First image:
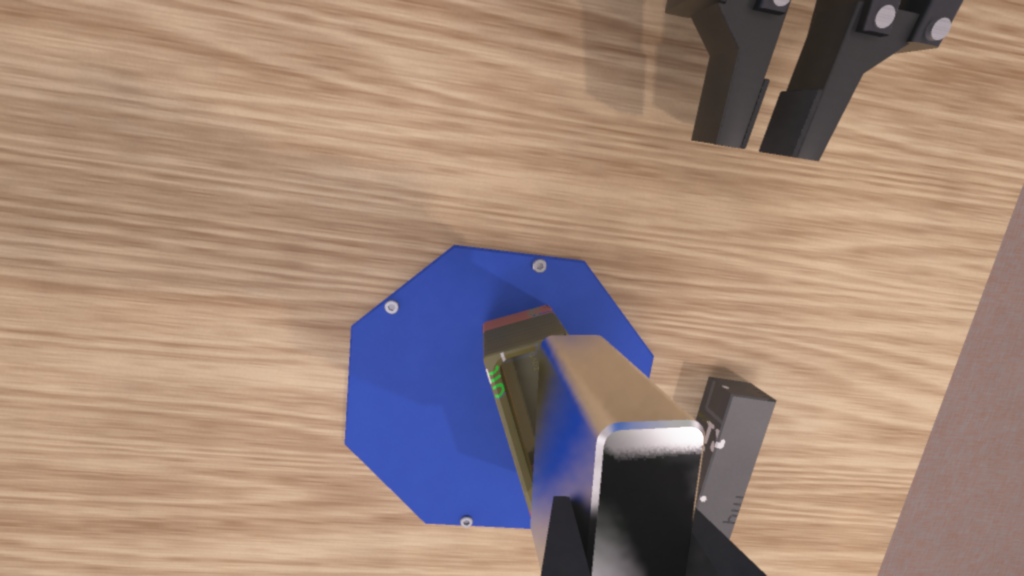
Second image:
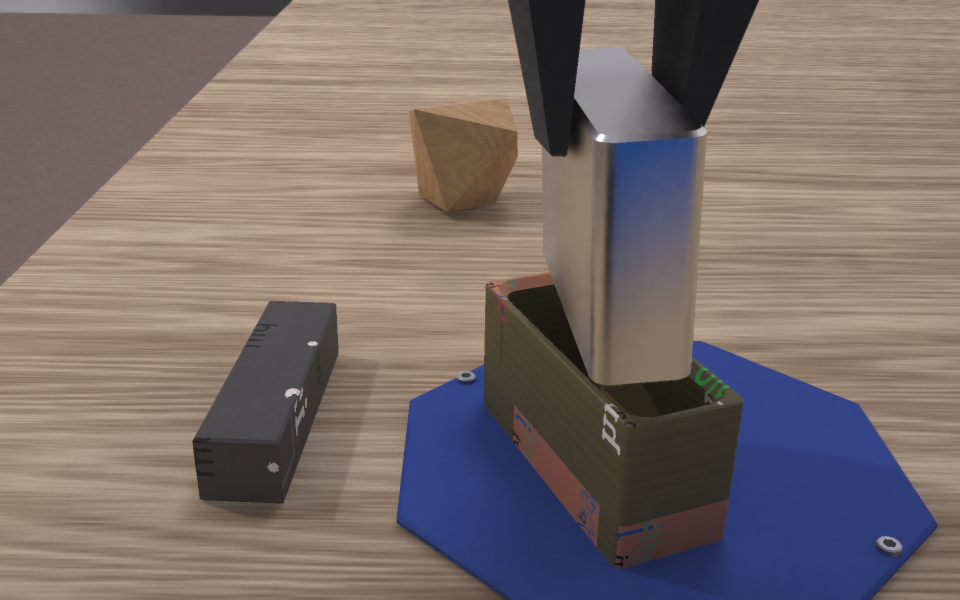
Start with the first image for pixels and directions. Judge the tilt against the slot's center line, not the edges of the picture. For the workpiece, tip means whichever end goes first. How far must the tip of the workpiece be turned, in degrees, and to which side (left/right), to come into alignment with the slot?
3 degrees, right

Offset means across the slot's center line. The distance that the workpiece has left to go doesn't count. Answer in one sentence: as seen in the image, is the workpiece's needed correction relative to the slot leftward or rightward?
Its needed correction is leftward.

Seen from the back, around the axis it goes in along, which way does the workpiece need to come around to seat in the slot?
Counterclockwise

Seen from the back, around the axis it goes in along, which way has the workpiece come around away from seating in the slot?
Clockwise

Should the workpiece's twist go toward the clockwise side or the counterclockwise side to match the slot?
counterclockwise

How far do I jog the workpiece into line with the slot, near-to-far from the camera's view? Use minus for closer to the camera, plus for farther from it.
+8 mm

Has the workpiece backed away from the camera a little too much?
No

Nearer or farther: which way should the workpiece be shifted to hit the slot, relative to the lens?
Farther
